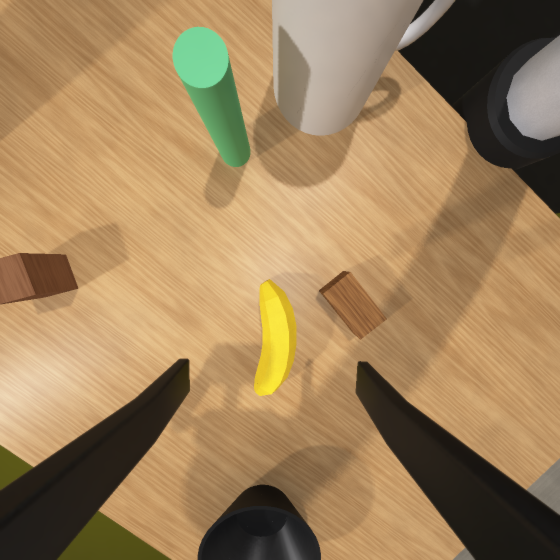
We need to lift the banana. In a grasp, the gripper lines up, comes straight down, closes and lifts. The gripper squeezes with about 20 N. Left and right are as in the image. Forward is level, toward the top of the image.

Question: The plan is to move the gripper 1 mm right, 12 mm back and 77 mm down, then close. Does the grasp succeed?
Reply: Yes.
